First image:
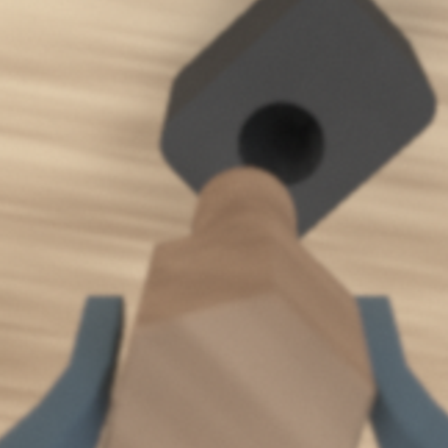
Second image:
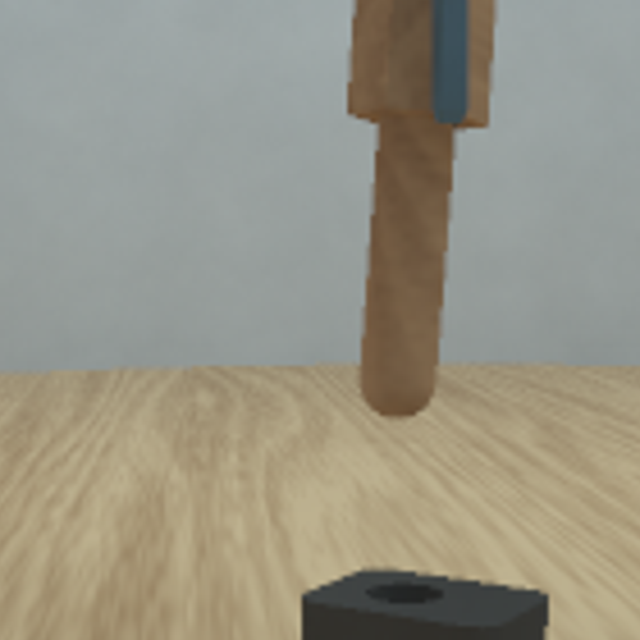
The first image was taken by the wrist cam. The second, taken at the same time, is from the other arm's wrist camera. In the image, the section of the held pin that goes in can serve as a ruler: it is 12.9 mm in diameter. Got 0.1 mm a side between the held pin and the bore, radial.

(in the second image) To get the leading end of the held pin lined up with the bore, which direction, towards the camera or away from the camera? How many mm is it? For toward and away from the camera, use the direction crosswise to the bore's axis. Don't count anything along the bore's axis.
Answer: towards, 5.0 mm
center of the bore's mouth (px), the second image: (404, 593)
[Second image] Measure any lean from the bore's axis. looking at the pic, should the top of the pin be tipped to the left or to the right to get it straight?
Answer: left
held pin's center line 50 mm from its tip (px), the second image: (417, 121)
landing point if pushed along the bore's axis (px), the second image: (393, 585)
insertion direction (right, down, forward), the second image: [0.01, 0.96, 0.29]
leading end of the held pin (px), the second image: (394, 418)
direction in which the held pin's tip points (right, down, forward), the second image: [-0.07, 0.96, 0.26]
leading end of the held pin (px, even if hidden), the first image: (244, 207)
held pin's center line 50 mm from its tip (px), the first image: (239, 325)
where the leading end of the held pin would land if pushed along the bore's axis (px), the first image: (245, 146)
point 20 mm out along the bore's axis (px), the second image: (406, 475)
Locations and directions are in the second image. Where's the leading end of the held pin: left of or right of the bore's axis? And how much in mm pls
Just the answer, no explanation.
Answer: left, 2.0 mm
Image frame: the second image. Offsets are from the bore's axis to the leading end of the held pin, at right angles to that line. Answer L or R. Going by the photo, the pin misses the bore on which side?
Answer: L
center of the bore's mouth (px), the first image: (281, 144)
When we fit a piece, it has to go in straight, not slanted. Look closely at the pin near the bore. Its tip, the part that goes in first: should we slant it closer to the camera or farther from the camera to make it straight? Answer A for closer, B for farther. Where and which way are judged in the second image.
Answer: B
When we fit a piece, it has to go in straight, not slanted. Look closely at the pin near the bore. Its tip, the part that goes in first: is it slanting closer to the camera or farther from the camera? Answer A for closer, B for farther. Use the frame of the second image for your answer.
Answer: A
